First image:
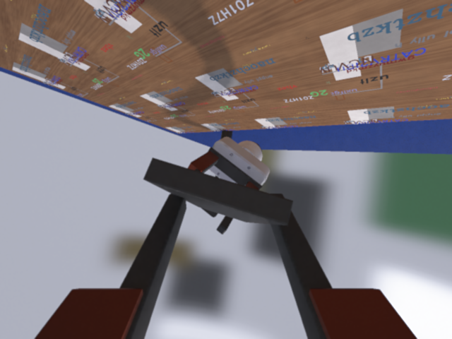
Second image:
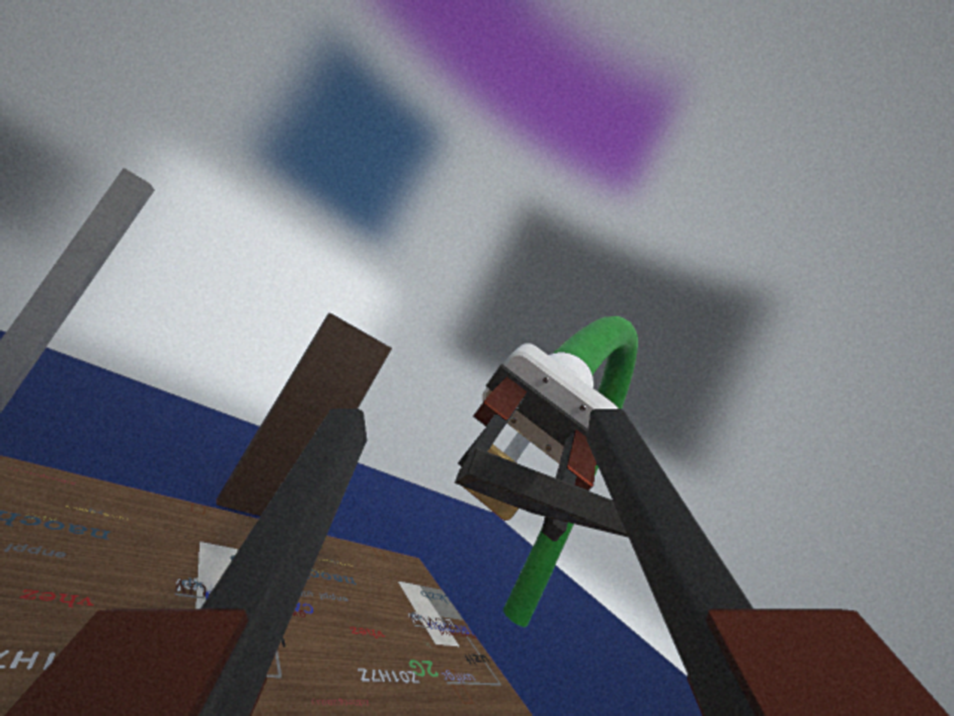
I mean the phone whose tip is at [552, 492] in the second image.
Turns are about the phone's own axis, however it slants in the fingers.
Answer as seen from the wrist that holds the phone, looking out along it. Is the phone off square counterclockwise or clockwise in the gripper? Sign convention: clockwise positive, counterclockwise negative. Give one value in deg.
17
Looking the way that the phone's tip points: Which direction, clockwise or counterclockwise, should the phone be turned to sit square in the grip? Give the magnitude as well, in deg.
counterclockwise, 17°
